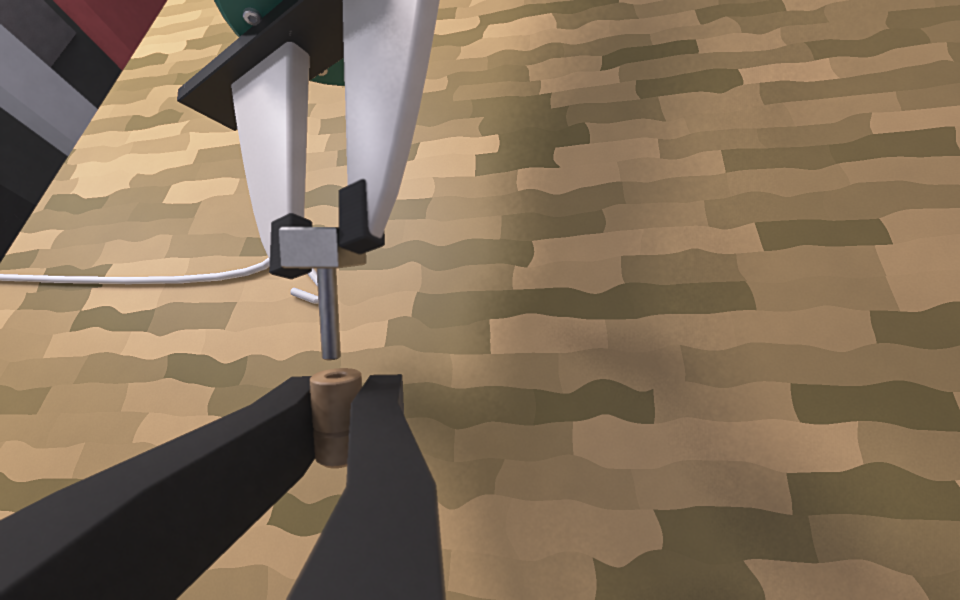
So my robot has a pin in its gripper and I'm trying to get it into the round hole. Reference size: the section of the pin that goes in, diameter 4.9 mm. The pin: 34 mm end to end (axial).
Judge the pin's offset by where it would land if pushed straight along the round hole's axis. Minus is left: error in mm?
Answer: -0.9 mm
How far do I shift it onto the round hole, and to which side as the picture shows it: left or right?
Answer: 0.9 mm to the right
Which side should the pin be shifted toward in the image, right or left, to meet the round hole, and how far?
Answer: Right, 0.9 mm
